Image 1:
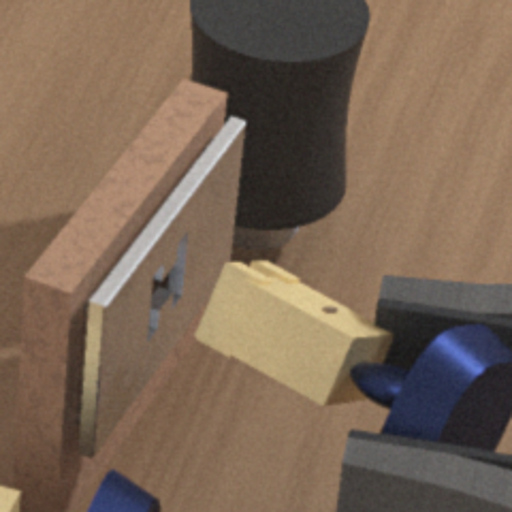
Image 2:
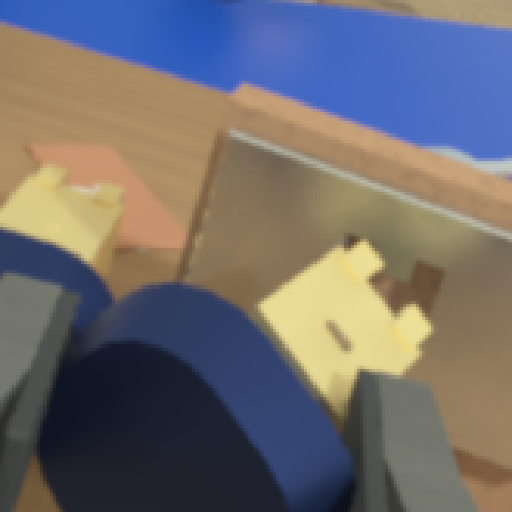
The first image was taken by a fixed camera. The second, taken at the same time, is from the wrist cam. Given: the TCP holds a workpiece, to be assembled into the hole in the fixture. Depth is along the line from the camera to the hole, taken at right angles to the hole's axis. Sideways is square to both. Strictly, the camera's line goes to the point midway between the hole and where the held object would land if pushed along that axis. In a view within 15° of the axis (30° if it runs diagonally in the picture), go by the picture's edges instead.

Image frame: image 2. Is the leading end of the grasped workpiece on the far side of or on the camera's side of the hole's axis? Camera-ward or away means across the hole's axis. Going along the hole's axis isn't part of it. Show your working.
Image 2: tip at [362, 310], hole at [380, 296]
Image 1: tip at [228, 297], hole at [167, 286]
Let g be the gap along the axis, d the offset away from image 2's camera, and s the offset to the right in image 2
s ≈ -1.5 mm
In image 2 it looks 3.0 mm out along the axis: 0.45 g + 0.89 d + 0.01 s = 3.0
In image 1 it looks 11.8 mm out along the axis: 0.96 g + 0.16 d + 0.23 s = 11.8
Solving: g = 13.2 mm, d = -3.3 mm
Answer: camera's side
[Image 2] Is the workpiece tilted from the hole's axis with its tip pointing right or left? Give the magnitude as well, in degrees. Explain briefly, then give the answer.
Tip at [362, 310]
50 mm back along its center line: [188, 460]
If it were straight, that would be at [273, 494]
The difference has a component of 92.1 px left
At about 8.74 px/mm, that's 92.1 / 8.74 = 10.5 mm
Its rear end leans asin(10.5 / 50) = 12° that way, so its tip points right
Answer: right, 12°
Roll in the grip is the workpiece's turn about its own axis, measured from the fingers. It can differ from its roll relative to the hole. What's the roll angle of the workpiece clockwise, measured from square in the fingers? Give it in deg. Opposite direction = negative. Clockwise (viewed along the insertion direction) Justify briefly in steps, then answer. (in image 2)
Across its tip, its midline runs from [331, 269] to [394, 352]
Square in the fingers, that would run from [318, 287] to [408, 334]
So it's rolled about 29° clockwise
Answer: 29
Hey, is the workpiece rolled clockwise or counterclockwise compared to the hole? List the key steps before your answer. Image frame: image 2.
Across its tip, its midline runs from [331, 269] to [394, 352]
Matched to the hole, that would run from [318, 288] to [408, 334]
So it's rolled about 30° clockwise
Answer: clockwise
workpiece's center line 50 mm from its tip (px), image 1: [444, 415]
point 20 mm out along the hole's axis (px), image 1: [261, 318]
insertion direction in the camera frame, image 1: [-0.91, -0.33, 0.26]
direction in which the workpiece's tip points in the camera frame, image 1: [-0.80, -0.47, 0.38]
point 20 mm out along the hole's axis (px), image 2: [353, 352]
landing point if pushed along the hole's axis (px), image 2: [379, 276]
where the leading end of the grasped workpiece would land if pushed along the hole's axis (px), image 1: [166, 276]
